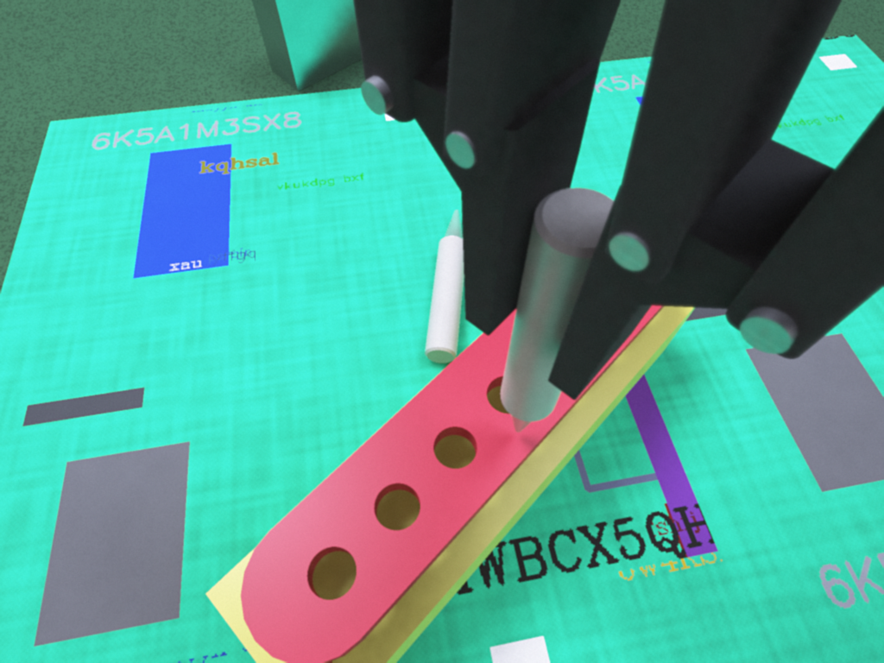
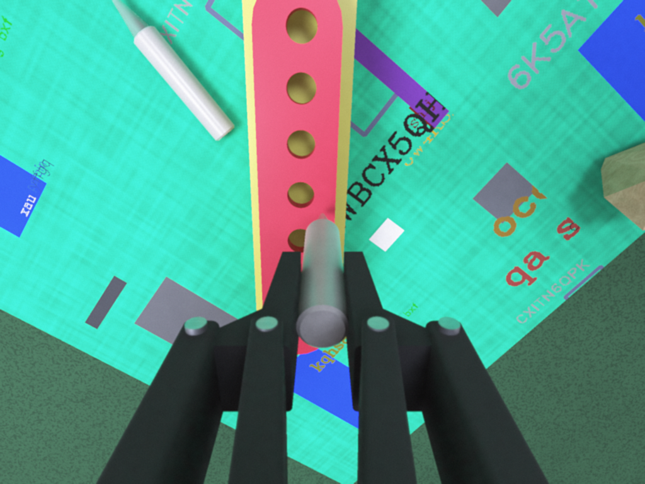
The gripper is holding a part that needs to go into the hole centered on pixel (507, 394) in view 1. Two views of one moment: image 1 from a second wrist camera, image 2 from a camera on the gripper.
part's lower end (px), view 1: (518, 429)
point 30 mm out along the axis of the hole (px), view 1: (520, 344)
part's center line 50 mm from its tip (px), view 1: (546, 337)
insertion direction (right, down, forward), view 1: [0.00, 0.52, 0.86]
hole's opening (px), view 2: (300, 195)
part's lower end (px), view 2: (322, 215)
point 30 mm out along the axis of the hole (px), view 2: (297, 217)
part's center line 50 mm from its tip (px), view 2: (322, 266)
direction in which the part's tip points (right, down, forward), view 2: [0.00, -0.41, 0.91]
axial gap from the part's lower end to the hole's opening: 4 mm
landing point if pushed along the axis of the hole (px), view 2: (322, 212)
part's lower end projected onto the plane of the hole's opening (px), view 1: (516, 434)
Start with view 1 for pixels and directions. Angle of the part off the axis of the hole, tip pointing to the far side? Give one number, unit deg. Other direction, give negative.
+0.3
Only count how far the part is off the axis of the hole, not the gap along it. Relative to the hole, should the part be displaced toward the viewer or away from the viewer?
Away from the viewer
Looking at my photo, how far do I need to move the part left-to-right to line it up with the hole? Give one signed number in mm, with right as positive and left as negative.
-6 mm
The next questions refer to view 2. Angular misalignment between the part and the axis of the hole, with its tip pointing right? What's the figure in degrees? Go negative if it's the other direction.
+0.6
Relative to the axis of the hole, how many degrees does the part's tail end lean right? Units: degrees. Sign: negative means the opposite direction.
-0.6
